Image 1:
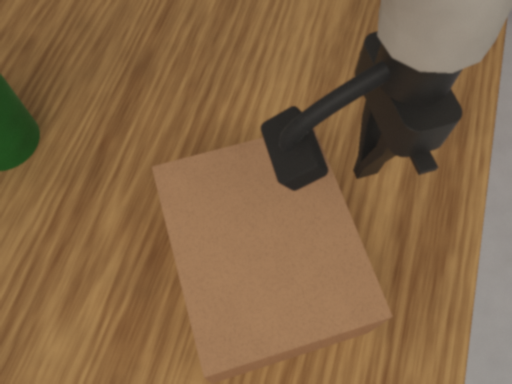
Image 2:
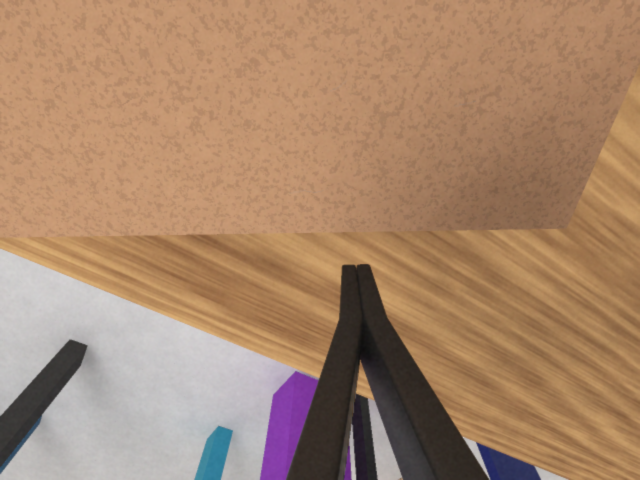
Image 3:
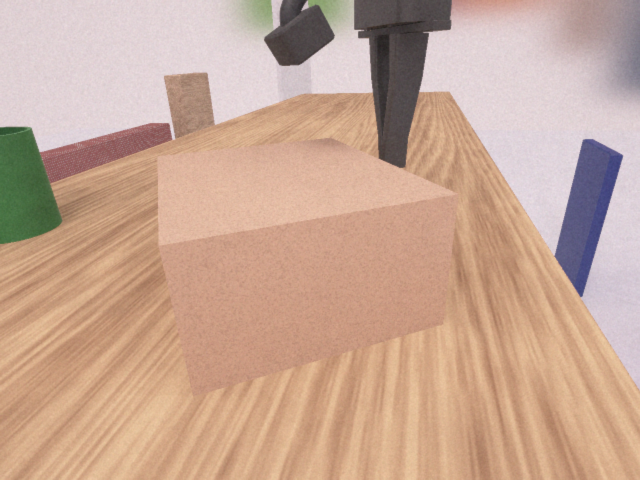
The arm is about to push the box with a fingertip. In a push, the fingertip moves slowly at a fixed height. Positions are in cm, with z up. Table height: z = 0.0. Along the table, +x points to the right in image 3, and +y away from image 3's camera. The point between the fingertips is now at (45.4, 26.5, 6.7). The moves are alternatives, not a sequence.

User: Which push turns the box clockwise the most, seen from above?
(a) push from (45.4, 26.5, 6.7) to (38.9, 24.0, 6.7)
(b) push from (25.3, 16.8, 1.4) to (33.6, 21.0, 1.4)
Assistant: (b)

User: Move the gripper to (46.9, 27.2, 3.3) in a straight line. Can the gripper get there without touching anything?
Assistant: Yes
